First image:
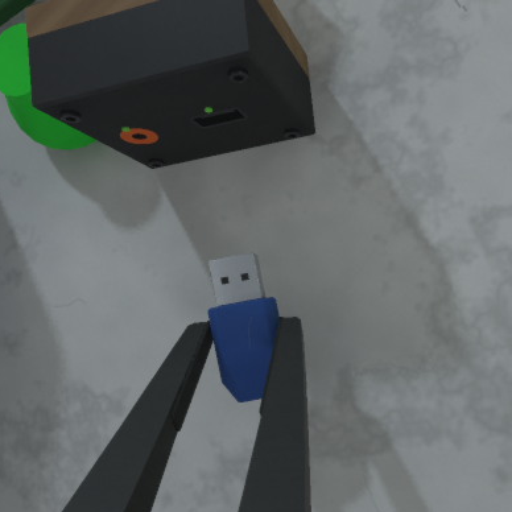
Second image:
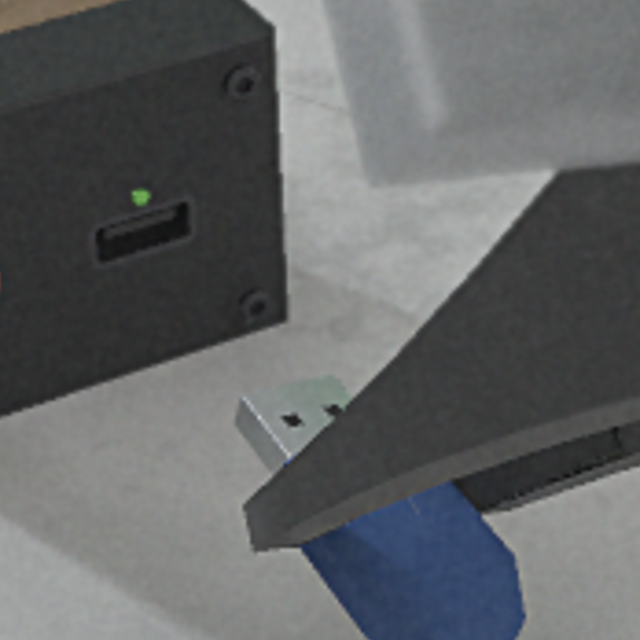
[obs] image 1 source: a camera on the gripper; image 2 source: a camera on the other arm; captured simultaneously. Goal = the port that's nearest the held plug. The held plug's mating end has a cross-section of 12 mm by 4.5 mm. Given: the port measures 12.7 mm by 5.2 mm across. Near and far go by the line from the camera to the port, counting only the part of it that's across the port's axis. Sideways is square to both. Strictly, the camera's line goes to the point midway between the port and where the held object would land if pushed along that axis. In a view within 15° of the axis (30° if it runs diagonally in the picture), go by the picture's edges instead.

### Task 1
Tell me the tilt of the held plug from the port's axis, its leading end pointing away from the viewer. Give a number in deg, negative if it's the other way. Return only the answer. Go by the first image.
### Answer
-5

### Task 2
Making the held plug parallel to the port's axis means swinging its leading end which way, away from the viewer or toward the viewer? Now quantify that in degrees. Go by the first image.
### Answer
Away, 5°

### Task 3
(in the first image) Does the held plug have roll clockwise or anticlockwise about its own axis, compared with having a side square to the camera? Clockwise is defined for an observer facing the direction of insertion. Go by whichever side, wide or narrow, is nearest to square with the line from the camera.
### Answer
Anticlockwise

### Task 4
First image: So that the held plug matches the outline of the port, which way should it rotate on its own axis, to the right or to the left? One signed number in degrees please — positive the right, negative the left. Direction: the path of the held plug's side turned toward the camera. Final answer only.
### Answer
-11

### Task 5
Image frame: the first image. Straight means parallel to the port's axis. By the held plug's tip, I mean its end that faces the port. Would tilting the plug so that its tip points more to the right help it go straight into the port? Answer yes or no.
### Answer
yes
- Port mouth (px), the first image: [219, 118]
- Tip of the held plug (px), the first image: [233, 257]
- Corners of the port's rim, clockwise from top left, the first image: [192, 118], [236, 108], [245, 117], [202, 127]
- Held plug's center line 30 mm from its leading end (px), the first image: [255, 370]
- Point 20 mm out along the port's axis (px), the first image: [226, 191]
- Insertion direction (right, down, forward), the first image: [-0.12, -0.99, 0.07]
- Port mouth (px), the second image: [143, 232]
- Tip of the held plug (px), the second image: [283, 398]
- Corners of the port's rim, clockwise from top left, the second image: [94, 229], [188, 200], [190, 235], [98, 264]
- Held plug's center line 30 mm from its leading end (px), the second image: [433, 587]
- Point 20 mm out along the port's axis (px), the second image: [213, 315]
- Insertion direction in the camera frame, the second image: [-0.39, -0.50, 0.77]
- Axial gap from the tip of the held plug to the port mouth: 38 mm
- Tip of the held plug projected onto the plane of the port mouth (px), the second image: [143, 232]
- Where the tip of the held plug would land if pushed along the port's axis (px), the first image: [219, 118]
